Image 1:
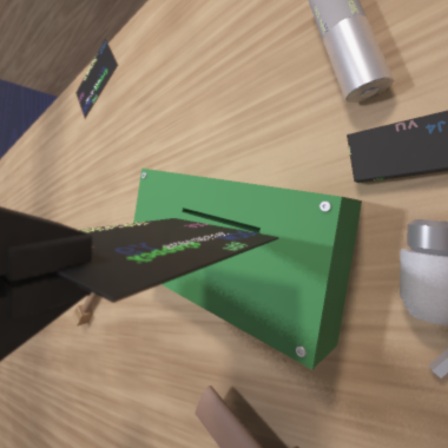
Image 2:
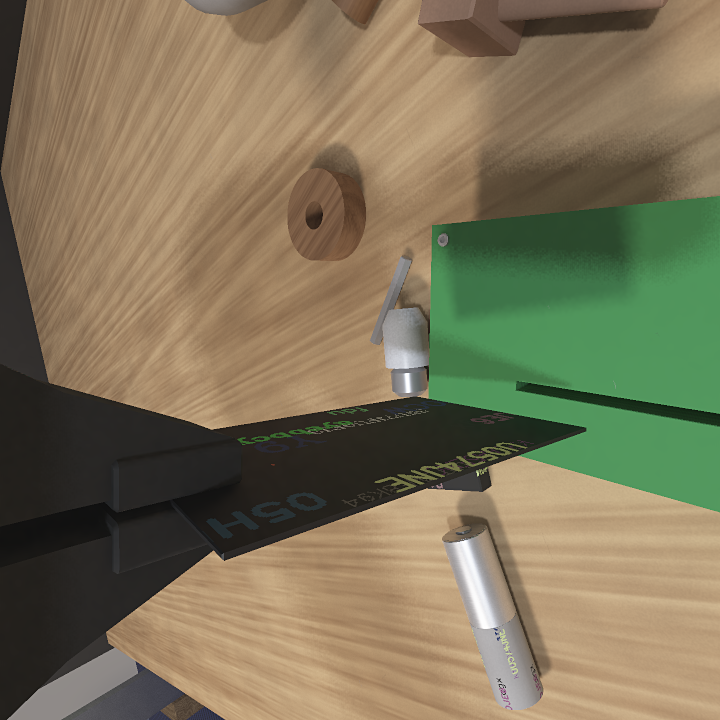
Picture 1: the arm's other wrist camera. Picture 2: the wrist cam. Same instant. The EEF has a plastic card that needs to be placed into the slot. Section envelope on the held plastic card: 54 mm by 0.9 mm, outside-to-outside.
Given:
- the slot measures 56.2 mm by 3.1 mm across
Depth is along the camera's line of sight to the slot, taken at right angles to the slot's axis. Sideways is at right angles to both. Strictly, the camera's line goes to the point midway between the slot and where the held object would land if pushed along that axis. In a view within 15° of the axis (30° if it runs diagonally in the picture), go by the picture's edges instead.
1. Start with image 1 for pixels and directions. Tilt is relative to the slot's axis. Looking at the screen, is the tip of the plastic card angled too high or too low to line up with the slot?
Too high

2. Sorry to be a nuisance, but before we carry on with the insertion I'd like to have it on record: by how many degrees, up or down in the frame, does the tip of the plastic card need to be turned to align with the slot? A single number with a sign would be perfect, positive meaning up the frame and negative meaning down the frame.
-5°

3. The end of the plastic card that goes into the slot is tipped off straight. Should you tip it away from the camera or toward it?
toward

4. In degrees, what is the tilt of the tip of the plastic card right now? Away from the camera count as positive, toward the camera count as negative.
+6°

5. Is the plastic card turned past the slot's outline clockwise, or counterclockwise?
counterclockwise

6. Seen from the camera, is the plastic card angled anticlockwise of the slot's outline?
Yes

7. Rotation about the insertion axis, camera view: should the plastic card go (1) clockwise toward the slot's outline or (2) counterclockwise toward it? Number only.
1

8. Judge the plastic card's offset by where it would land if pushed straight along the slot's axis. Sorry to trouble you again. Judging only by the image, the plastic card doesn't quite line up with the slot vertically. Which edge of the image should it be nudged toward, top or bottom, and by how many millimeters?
Top, 4.1 mm

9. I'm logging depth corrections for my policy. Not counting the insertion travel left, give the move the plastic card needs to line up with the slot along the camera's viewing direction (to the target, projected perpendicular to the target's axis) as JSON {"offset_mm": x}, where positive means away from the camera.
{"offset_mm": 22.7}
